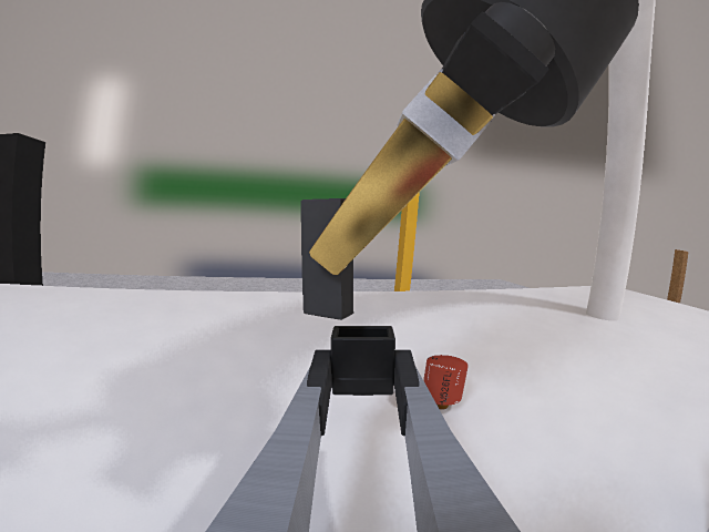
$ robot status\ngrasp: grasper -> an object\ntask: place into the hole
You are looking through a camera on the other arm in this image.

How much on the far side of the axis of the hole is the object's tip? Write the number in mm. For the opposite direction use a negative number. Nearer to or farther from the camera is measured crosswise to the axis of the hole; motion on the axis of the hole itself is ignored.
-1.8

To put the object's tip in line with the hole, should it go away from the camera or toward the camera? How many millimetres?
Away, 1.8 mm

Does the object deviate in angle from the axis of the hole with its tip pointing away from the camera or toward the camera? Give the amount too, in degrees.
0.0°

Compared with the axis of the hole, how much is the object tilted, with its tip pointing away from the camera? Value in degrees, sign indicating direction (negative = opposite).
0.0

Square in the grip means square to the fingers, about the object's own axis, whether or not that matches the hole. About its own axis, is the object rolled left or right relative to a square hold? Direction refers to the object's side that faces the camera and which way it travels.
Left

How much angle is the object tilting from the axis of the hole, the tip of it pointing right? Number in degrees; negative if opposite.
0.0

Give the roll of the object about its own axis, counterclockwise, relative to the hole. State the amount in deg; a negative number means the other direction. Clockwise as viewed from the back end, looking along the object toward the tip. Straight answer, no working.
-27.4

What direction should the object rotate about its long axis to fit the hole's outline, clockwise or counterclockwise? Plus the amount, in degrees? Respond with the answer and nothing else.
Counterclockwise, 27.4°
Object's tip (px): (328, 314)
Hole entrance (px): (362, 331)
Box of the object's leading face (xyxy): [305, 309, 351, 320]
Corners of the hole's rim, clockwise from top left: (339, 327), (386, 327), (388, 336), (337, 336)
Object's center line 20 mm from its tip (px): (327, 261)
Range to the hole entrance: 13.9 cm
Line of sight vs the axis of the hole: 70.8°
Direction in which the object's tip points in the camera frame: [0.00, 0.99, 0.14]
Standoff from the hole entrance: 7.7 mm
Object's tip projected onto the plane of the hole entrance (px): (328, 333)
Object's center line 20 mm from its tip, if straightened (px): (327, 261)
